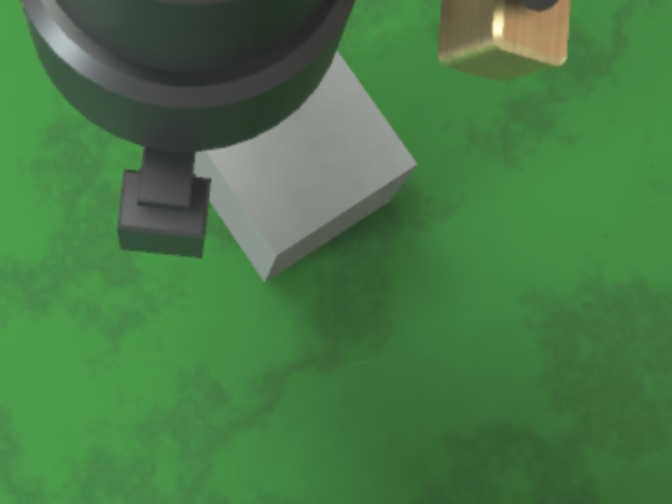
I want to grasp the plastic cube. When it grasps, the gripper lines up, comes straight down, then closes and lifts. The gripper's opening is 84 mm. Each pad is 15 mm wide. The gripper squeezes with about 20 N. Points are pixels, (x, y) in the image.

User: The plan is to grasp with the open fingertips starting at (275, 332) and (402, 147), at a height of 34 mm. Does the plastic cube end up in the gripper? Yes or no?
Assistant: No
